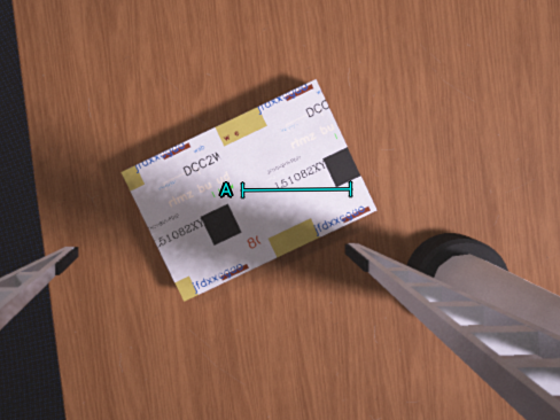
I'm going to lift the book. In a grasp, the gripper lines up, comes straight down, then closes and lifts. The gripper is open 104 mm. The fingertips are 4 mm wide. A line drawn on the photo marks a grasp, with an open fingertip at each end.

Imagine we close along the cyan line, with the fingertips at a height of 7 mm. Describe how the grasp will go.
A finger hits the book on the way in.
